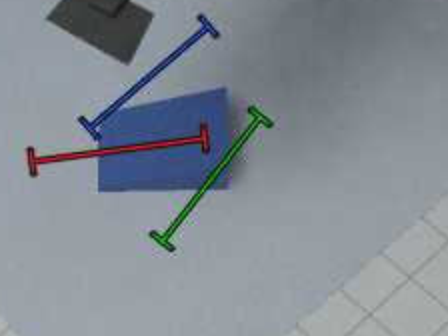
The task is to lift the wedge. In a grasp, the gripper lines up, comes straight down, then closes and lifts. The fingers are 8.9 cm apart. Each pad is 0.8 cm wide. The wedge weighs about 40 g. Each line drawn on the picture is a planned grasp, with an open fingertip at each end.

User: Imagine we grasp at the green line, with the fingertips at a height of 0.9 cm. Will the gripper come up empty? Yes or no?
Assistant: Yes
